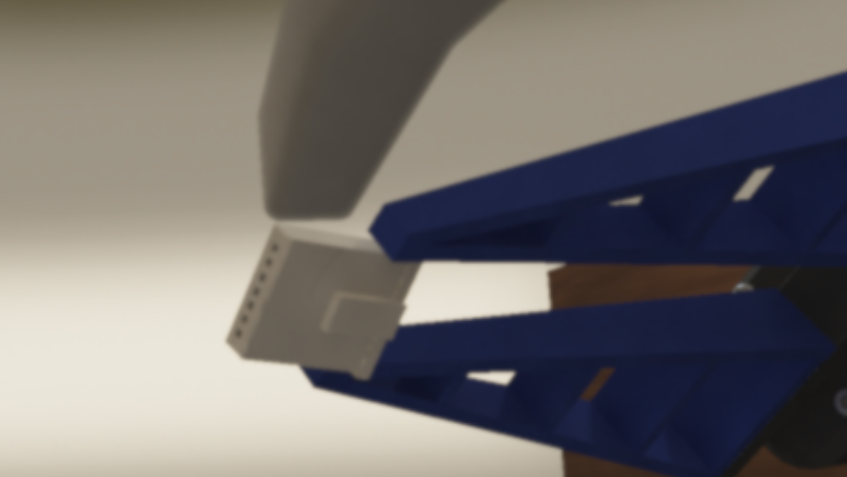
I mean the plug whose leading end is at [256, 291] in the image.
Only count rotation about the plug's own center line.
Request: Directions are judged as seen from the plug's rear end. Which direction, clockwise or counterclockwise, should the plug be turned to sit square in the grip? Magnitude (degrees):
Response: counterclockwise, 14.1°
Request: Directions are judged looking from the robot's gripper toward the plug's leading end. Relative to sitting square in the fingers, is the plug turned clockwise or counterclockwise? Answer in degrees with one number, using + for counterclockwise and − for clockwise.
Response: -14.1
